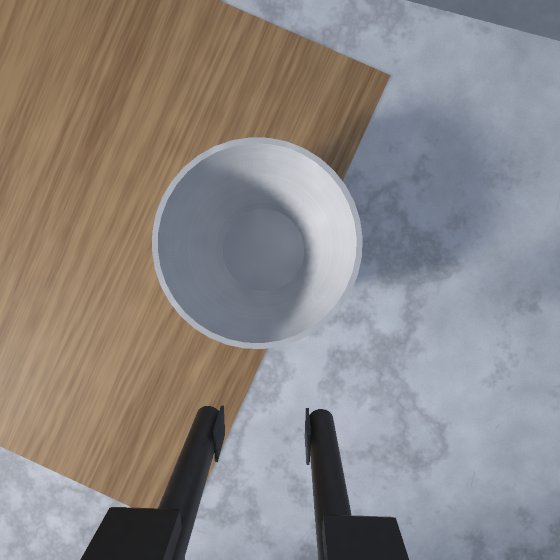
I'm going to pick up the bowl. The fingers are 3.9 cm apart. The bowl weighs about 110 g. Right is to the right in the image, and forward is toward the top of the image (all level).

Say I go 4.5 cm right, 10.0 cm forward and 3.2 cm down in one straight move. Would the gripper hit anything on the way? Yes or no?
No
